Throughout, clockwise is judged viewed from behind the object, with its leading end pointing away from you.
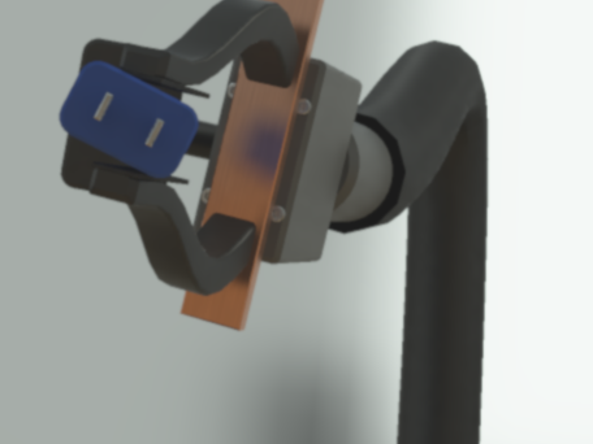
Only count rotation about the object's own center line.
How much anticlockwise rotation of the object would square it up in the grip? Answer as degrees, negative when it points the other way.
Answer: -14
